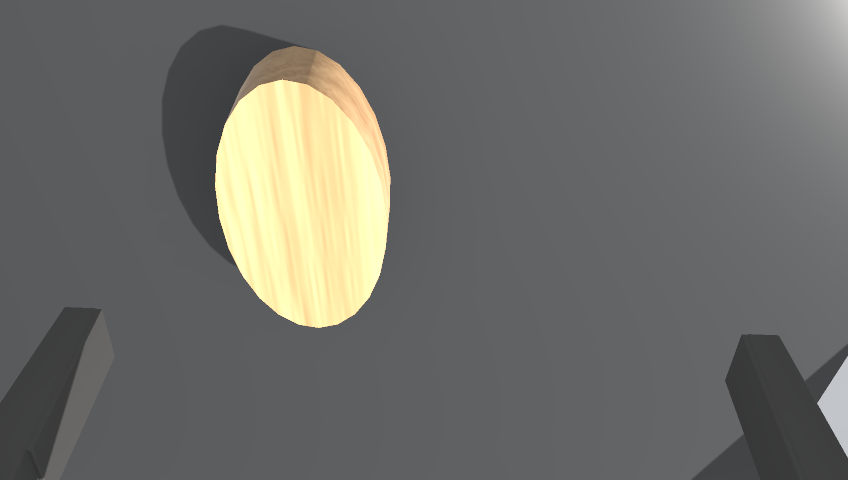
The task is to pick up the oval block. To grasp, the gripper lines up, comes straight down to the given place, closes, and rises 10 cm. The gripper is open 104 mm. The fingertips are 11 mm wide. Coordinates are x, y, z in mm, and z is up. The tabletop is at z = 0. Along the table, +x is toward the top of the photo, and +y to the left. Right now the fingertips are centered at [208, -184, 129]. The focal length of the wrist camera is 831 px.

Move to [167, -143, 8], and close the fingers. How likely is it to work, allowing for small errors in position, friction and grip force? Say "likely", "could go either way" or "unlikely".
likely

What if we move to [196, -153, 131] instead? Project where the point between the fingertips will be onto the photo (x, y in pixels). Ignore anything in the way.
[242, 398]

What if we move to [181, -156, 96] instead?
[300, 324]

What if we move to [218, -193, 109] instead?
[476, 229]

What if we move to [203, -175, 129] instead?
[371, 366]
